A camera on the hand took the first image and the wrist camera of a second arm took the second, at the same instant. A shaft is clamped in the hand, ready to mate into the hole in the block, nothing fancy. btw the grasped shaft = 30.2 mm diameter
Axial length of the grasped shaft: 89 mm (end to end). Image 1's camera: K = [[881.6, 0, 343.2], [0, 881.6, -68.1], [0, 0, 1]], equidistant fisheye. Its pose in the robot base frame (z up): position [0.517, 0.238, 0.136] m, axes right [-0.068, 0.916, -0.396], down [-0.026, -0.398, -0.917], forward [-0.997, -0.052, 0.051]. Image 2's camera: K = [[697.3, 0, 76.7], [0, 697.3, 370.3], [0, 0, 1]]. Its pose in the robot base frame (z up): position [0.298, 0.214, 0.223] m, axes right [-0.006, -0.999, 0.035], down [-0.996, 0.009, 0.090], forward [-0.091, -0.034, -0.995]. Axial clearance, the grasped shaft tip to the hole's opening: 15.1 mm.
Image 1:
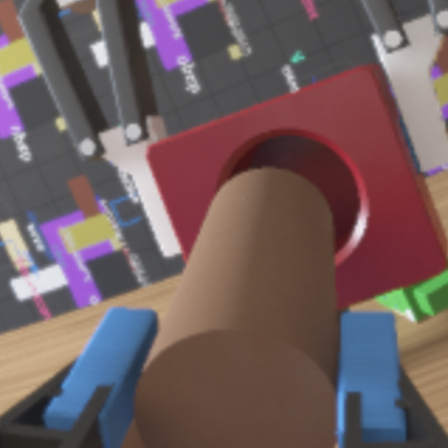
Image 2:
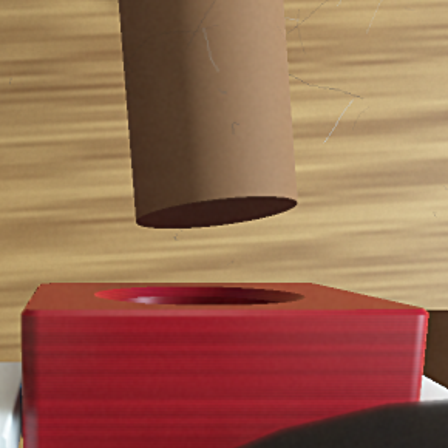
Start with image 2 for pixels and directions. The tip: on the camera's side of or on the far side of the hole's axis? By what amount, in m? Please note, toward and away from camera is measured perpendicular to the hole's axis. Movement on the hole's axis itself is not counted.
0.0027 m to the far side
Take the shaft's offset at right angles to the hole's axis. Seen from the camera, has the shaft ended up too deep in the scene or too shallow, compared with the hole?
Too deep
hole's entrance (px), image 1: [290, 204]
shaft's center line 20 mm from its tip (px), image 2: [206, 108]
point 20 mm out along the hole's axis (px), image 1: [275, 219]
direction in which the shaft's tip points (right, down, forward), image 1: [-0.02, 0.00, 1.00]
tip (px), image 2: [214, 214]
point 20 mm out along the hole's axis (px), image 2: [200, 186]
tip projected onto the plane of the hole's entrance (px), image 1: [281, 216]
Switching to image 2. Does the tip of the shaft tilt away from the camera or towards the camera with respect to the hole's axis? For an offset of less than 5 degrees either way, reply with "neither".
towards
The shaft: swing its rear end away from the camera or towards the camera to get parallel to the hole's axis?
towards
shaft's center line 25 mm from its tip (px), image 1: [263, 265]
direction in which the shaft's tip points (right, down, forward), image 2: [0.08, 1.00, 0.04]
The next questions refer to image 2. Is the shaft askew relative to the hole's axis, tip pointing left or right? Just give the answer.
right
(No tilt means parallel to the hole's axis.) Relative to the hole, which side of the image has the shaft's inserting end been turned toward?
Right
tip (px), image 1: [270, 227]
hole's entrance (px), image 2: [197, 294]
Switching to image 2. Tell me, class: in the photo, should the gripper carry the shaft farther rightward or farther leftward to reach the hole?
It should carry it farther leftward.
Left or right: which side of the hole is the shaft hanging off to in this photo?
right
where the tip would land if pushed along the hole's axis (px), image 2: [212, 293]
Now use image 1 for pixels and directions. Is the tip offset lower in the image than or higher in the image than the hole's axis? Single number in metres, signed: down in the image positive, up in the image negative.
0.0032
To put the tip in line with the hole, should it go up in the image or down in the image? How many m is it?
0.0032 m up
